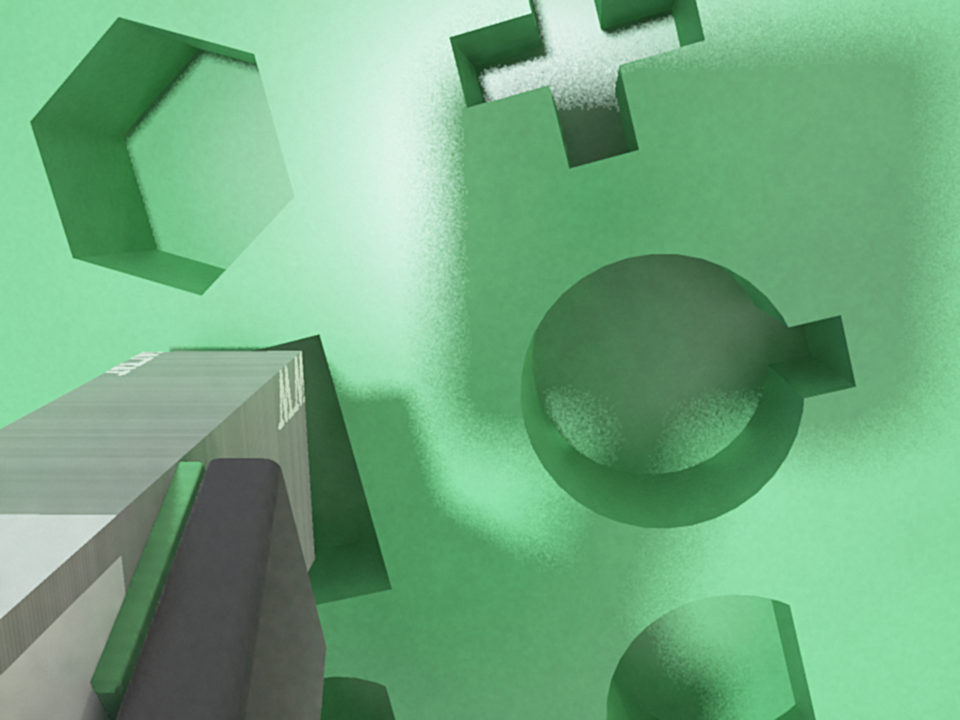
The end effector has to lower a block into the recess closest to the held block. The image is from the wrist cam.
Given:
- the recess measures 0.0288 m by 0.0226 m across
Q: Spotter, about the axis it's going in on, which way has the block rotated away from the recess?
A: Clockwise
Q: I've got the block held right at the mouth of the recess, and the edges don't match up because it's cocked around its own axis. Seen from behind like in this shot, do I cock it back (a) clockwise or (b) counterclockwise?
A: b
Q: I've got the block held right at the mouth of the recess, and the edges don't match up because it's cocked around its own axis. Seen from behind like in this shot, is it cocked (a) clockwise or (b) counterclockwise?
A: a
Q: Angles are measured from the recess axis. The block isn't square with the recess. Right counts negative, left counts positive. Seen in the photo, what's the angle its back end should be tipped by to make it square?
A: 3°
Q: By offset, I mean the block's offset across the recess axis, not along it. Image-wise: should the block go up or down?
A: Down
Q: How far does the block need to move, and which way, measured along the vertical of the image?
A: 4 mm toward the bottom
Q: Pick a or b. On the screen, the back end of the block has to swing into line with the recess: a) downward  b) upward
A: b
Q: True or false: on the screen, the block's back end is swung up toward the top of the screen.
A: False
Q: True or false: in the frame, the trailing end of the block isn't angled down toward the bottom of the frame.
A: False
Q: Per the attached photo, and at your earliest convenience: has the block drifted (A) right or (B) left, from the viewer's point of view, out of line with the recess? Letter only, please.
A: B
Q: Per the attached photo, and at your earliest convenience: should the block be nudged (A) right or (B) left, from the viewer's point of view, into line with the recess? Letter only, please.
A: A
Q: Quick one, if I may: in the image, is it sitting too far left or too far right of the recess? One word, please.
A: left
